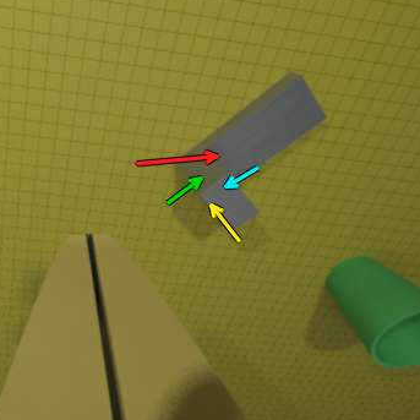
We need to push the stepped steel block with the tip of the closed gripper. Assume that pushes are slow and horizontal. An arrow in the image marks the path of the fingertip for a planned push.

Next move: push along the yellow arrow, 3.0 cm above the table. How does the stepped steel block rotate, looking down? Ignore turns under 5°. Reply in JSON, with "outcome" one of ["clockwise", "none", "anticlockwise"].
{"outcome": "clockwise"}
